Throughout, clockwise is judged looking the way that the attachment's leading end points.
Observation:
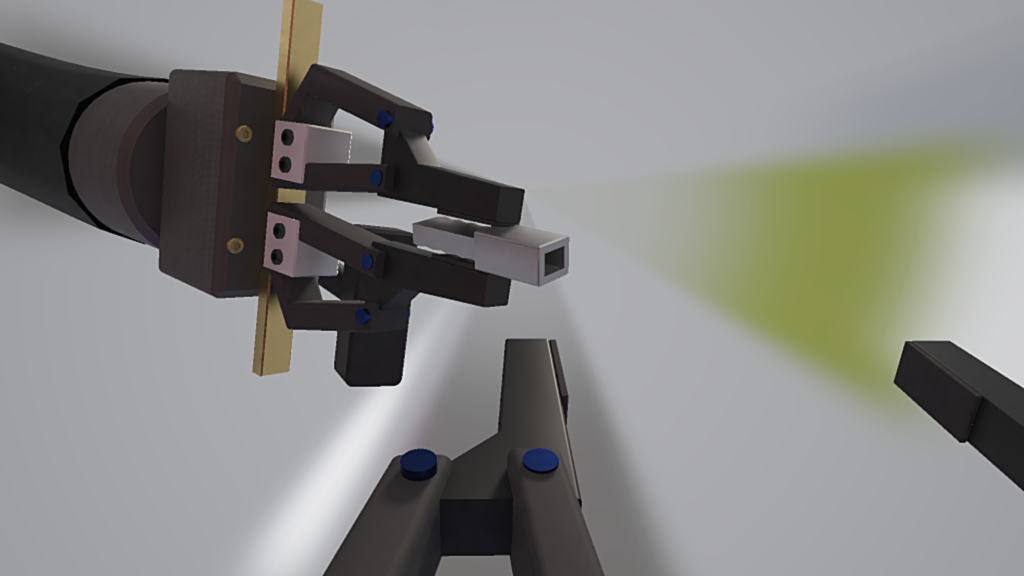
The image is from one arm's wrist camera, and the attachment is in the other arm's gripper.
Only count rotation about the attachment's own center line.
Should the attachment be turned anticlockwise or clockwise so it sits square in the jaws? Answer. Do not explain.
Anticlockwise

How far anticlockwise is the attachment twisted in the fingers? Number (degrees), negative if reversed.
-14
